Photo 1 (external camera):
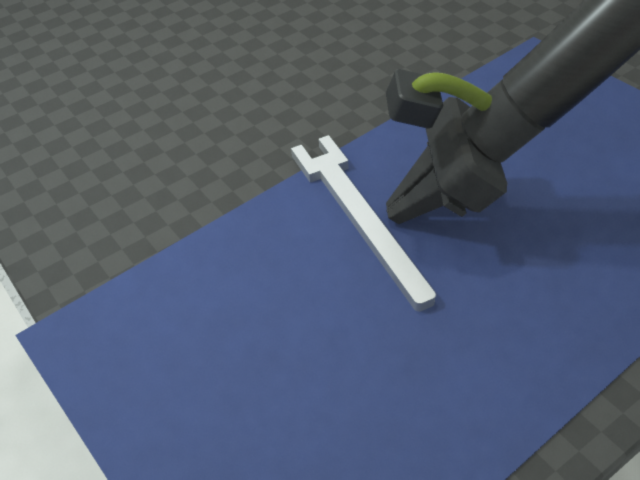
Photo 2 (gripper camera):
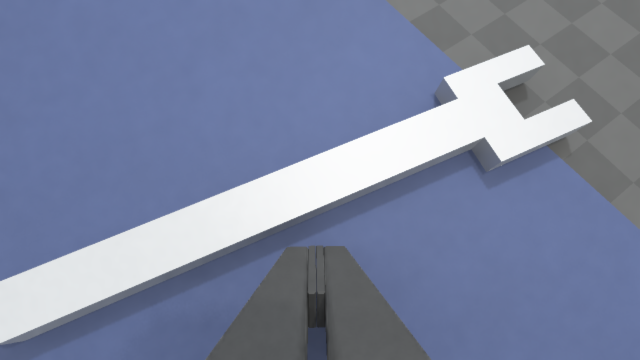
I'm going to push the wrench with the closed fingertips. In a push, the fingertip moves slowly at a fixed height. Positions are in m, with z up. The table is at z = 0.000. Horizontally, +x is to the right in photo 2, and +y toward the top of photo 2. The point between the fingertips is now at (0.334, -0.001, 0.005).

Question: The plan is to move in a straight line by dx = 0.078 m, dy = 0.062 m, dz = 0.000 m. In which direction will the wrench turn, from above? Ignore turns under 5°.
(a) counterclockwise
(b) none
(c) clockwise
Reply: a

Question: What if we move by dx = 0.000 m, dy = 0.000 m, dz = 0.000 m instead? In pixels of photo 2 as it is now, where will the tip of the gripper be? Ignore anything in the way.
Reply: (316, 261)
